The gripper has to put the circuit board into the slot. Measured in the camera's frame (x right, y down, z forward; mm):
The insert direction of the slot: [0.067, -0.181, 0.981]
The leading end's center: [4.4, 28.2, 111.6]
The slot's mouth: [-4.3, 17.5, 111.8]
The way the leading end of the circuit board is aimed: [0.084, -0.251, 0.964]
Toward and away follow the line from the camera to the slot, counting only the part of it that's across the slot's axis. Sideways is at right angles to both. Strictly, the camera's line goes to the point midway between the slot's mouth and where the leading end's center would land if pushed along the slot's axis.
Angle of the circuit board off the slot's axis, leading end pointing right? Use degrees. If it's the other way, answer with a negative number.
0

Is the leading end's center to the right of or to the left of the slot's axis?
Right

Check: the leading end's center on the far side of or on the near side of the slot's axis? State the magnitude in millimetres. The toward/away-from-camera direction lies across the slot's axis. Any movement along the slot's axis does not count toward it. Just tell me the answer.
8.8 mm to the far side

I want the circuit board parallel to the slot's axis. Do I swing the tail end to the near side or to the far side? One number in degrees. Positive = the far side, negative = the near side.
-4
